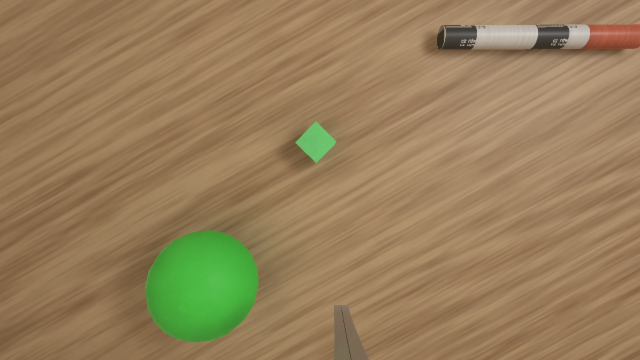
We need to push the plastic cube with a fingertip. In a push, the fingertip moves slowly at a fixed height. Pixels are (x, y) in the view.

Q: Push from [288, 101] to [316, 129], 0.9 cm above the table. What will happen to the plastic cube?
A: It slides, and turns clockwise by about 25° (seen from above).
